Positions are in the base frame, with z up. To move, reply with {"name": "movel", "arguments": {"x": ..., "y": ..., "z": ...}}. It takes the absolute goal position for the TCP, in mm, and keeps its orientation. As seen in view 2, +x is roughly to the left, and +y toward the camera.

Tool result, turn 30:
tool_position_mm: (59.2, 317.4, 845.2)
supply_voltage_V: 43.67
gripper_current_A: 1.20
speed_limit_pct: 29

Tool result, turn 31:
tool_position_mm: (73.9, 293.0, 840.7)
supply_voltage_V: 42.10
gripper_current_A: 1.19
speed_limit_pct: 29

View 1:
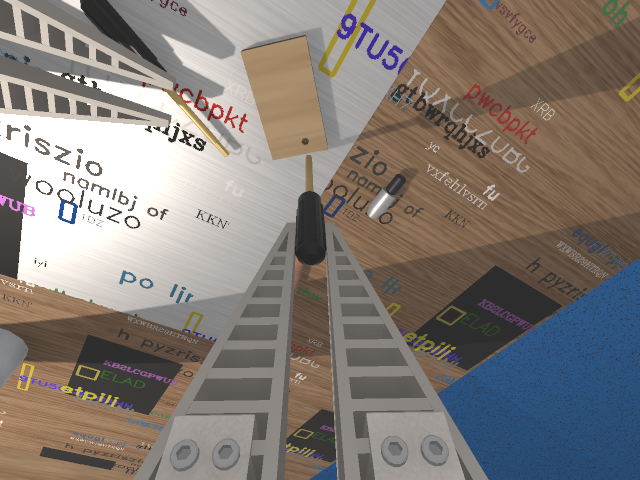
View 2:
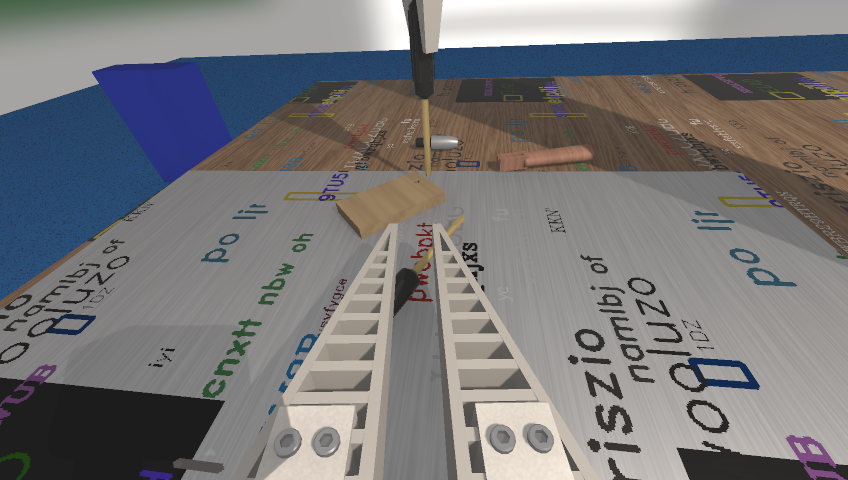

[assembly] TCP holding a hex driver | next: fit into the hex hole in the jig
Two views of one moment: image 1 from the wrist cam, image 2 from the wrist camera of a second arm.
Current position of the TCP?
(73.9, 293.0, 840.7)
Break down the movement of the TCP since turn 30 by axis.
(14.7, -24.4, -4.5)
